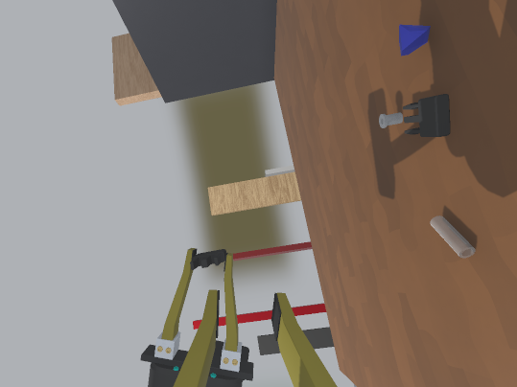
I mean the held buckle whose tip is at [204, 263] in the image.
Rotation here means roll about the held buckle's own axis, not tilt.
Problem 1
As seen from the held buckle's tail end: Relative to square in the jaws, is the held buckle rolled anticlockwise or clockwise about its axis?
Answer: Clockwise

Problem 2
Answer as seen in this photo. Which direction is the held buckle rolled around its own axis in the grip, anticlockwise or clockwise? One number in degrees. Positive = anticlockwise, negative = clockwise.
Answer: +17.7

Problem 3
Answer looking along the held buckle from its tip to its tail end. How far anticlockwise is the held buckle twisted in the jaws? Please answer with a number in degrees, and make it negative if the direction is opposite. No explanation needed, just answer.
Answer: +17.7

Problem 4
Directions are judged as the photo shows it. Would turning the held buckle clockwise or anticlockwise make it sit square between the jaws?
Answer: Clockwise
